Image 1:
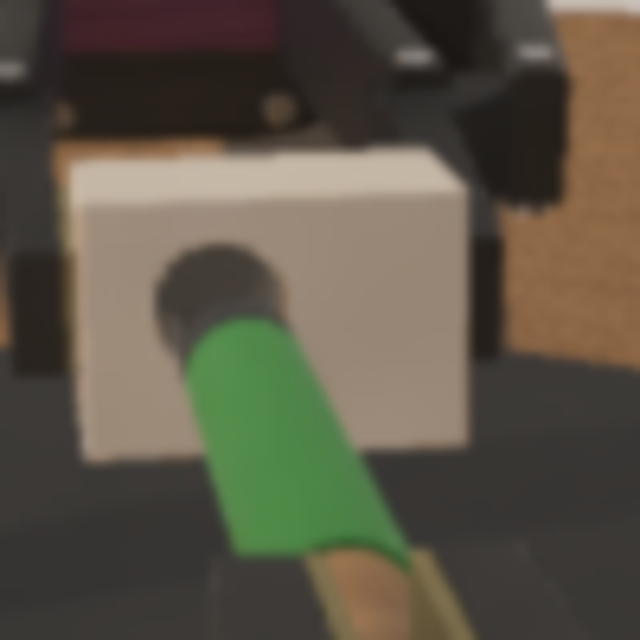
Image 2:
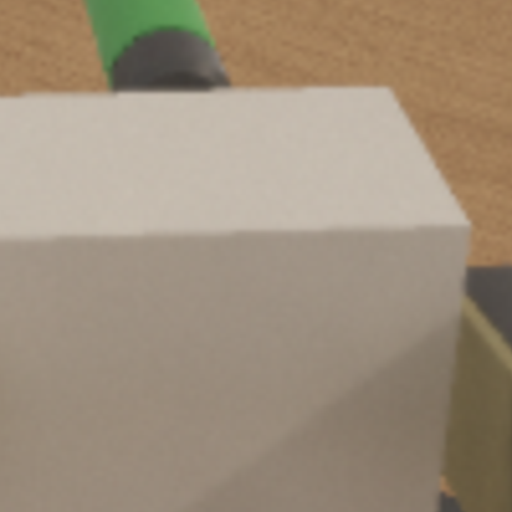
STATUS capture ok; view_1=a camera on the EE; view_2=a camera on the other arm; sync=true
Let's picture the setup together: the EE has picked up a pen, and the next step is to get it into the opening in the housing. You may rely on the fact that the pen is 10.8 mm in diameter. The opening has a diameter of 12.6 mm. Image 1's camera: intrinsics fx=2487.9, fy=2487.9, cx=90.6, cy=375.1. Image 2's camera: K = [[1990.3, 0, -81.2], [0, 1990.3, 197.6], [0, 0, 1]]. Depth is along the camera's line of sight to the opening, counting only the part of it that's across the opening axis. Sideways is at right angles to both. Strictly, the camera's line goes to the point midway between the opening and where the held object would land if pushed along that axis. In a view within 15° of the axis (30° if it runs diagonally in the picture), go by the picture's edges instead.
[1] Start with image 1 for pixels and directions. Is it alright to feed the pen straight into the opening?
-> Yes. It's lined up and straight, so slide it straight in.
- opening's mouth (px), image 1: (219, 307)
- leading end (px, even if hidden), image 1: (238, 355)
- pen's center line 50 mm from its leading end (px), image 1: (308, 526)
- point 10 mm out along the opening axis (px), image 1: (228, 331)
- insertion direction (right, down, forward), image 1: [-0.04, -0.25, 0.97]
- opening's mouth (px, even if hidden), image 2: (212, 210)
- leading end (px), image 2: (179, 117)
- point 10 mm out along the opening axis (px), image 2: (194, 157)
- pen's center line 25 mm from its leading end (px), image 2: (144, 15)
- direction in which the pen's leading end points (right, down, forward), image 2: [0.03, 0.45, -0.89]
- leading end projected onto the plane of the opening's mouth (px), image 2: (212, 212)
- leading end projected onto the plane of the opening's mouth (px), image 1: (219, 309)

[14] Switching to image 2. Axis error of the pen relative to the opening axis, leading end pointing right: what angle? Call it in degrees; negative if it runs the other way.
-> 0

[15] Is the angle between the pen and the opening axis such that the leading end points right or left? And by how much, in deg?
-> 0 deg
